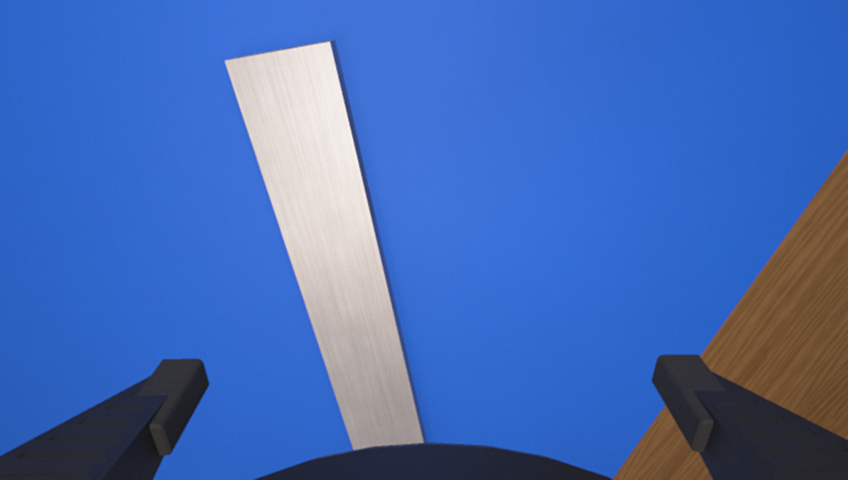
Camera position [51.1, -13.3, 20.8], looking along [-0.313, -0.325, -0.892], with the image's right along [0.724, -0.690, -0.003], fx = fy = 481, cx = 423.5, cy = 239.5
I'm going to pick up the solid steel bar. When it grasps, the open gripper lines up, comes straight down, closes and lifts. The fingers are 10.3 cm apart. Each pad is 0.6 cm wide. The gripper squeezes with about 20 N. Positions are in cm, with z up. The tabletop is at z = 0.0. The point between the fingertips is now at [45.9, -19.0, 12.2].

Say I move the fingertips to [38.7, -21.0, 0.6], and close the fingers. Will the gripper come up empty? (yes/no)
no

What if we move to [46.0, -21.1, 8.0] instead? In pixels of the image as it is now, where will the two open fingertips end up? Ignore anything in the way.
[317, 314] and [635, 311]

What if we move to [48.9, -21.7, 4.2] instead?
[398, 223] and [671, 220]

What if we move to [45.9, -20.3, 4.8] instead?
[315, 254] and [588, 251]

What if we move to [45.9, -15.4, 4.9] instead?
[206, 164] and [506, 160]
